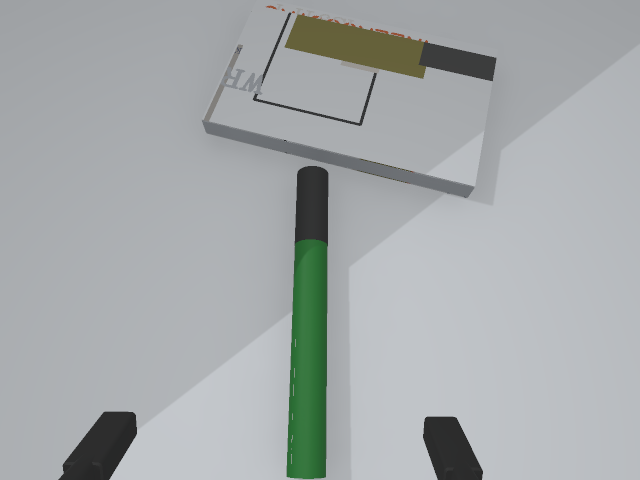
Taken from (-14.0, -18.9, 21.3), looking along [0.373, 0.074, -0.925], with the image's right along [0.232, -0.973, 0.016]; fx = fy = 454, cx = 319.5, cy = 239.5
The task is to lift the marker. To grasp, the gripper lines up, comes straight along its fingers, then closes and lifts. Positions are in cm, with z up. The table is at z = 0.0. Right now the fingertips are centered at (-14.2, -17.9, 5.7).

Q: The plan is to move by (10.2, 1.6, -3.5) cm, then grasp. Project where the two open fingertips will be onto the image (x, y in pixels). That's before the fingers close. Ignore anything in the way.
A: (213, 190) and (404, 194)

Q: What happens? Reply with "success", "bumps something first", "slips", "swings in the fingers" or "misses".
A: misses
